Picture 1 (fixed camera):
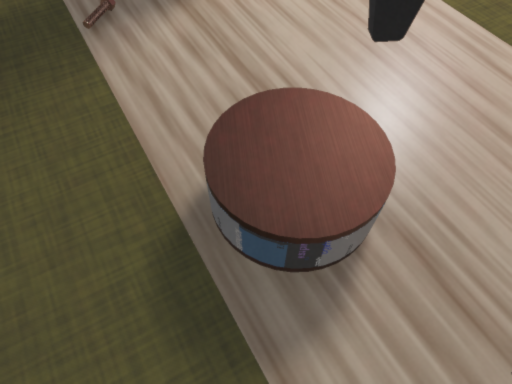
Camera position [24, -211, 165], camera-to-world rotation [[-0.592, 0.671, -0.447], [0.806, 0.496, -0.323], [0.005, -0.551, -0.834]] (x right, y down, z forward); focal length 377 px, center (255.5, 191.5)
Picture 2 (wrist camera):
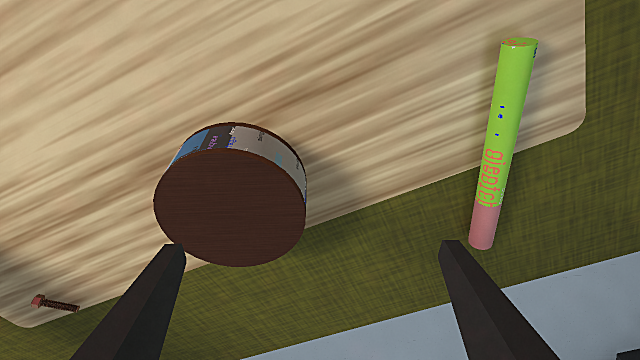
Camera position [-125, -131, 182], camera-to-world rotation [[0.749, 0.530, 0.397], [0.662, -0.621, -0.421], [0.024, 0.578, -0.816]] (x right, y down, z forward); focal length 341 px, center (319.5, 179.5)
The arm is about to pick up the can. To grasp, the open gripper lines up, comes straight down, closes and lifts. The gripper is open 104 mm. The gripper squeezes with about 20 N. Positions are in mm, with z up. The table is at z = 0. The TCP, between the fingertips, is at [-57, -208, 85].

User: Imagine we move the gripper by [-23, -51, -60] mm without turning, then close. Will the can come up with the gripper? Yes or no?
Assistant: Yes

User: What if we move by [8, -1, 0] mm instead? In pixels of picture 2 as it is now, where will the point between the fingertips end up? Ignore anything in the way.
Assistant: [324, 259]

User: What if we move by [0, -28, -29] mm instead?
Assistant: [276, 237]

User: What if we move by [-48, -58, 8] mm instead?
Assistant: [127, 288]
